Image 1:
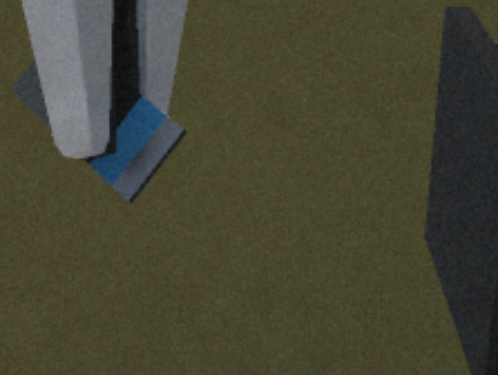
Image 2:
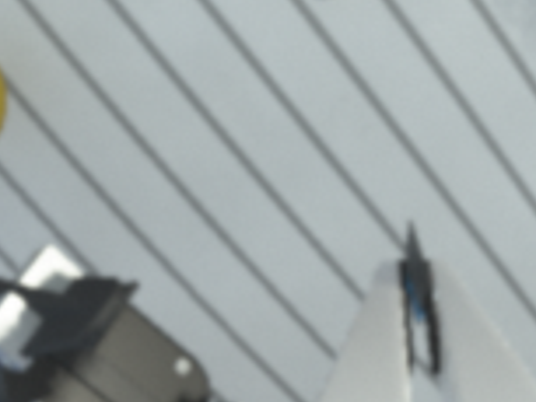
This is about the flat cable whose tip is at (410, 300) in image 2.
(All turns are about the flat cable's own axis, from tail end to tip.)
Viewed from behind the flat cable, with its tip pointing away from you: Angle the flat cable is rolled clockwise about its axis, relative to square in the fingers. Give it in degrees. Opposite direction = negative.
-16
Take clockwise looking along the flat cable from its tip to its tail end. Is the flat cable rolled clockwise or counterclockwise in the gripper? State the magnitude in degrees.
Clockwise, 16°
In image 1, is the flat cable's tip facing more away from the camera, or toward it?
Toward
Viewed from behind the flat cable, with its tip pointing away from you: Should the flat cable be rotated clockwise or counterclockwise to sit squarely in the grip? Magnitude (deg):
Clockwise, 16°
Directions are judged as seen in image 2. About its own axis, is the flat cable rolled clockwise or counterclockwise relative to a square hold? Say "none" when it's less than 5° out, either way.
Counterclockwise
